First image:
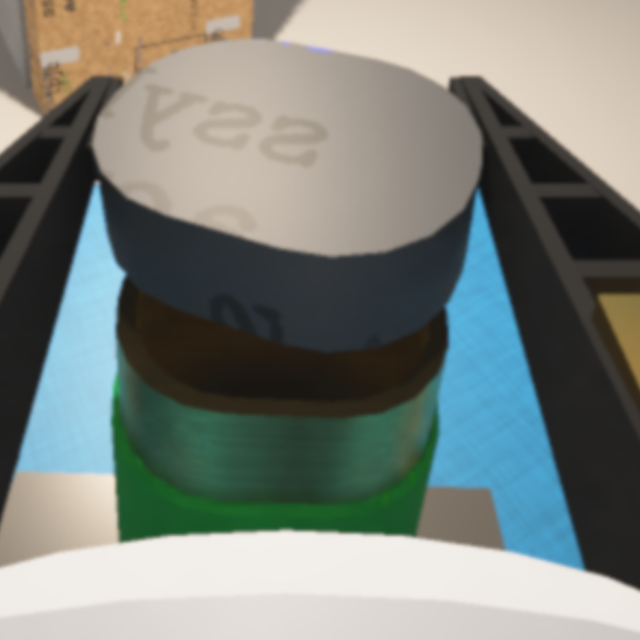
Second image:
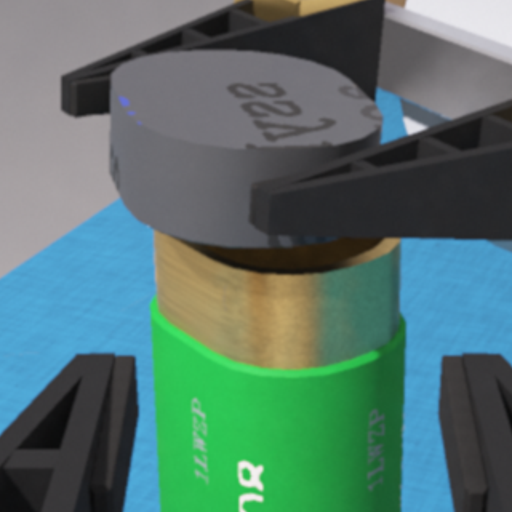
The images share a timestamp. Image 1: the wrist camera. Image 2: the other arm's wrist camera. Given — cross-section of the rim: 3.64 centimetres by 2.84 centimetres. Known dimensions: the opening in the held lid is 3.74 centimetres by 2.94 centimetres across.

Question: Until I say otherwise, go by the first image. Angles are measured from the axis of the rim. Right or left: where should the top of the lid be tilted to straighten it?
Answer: right

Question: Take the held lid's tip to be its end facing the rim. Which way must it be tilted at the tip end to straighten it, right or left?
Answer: left

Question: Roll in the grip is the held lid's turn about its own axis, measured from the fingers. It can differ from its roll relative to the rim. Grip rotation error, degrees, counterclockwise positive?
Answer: -20.9°

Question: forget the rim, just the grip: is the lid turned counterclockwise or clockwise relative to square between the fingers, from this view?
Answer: clockwise

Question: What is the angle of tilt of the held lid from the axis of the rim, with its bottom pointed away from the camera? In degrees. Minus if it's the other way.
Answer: 3.1

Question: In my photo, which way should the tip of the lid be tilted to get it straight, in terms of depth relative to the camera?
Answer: Toward the camera

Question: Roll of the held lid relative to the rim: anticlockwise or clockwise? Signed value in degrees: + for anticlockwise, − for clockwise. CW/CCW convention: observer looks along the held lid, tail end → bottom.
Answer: -20.9

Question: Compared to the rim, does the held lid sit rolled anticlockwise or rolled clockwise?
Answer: Clockwise

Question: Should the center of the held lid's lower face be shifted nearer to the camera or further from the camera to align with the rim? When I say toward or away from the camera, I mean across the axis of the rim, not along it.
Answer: Nearer

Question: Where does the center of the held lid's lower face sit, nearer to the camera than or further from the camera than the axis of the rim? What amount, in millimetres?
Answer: 6.0 mm further
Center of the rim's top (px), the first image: [283, 297]
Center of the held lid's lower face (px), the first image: [286, 213]
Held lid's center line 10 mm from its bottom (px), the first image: [286, 145]
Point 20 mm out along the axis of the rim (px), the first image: [295, 151]
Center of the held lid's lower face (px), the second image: [238, 185]
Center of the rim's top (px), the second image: [275, 222]
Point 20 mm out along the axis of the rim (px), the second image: [273, 81]
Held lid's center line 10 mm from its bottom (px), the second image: [242, 114]
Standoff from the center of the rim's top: 6.7 mm
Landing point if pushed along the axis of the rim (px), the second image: [239, 232]
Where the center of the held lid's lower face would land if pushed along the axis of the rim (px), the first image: [283, 257]

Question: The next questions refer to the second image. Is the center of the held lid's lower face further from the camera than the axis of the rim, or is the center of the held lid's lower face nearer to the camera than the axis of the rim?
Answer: Nearer

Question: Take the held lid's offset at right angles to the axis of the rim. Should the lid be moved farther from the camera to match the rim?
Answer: Yes
